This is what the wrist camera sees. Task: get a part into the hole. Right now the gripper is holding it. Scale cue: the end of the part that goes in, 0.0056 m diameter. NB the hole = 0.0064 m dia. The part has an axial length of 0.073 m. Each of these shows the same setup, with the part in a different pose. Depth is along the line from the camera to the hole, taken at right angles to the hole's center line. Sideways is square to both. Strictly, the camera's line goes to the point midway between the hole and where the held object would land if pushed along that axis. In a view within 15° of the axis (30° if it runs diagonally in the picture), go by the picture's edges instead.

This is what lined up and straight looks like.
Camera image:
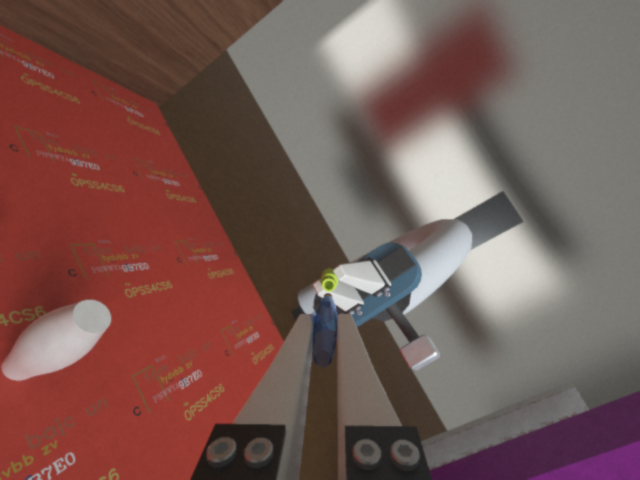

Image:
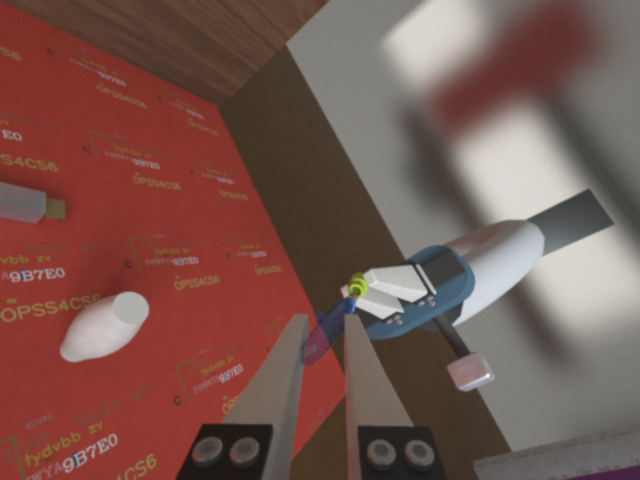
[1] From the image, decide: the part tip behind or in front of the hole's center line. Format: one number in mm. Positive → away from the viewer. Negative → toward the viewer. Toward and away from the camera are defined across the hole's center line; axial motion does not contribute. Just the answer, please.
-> 2
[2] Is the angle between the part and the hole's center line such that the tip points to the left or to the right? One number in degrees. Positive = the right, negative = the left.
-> 6
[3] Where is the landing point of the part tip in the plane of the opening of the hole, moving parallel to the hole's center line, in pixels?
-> [354, 295]
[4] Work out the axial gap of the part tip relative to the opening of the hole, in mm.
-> 5 mm

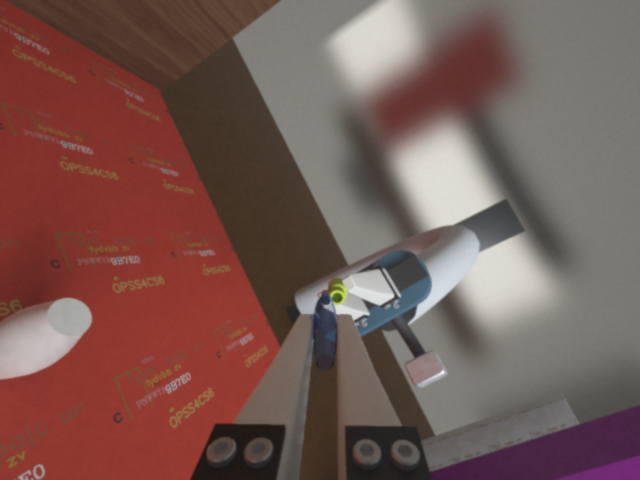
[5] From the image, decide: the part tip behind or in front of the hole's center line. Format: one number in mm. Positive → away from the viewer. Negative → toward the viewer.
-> -2
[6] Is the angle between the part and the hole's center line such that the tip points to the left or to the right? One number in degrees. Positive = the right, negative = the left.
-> -2
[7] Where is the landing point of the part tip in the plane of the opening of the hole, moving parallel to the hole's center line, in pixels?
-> [326, 293]
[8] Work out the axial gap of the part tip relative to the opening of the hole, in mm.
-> 1 mm

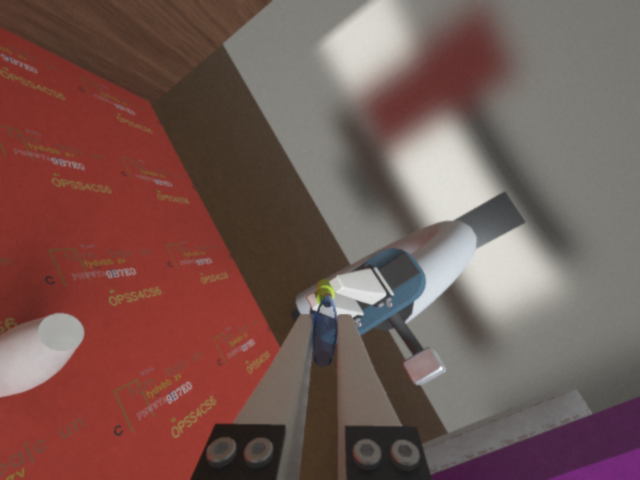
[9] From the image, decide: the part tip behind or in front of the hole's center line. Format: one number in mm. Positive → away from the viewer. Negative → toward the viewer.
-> -2
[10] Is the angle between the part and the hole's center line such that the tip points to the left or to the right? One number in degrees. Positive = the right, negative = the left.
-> 0
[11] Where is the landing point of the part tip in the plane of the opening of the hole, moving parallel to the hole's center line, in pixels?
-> [327, 297]
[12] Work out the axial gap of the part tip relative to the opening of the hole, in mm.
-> 0 mm

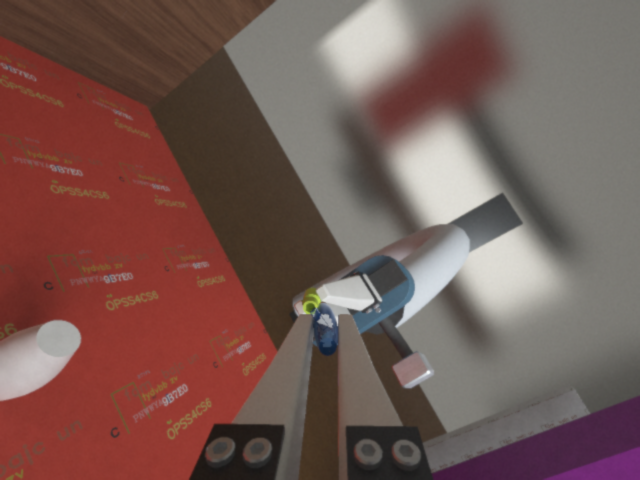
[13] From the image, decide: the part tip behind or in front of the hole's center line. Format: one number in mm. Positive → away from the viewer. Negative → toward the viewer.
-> -6
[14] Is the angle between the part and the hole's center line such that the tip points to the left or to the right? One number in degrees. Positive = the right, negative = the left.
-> -2
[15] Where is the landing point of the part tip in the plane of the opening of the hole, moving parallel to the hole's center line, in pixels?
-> [323, 301]
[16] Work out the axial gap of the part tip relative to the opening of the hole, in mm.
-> 8 mm

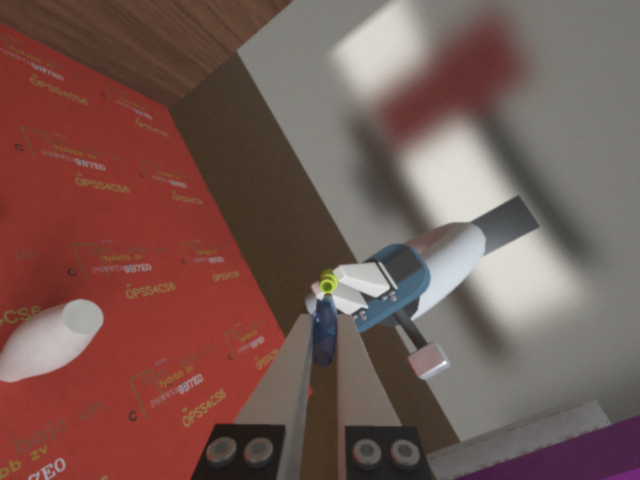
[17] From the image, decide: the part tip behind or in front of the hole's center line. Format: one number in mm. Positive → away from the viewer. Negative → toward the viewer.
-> 3
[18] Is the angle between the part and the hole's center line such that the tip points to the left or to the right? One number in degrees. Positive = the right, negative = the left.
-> -2
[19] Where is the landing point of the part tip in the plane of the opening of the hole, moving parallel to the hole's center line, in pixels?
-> [329, 292]
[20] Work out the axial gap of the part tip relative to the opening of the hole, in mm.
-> 10 mm
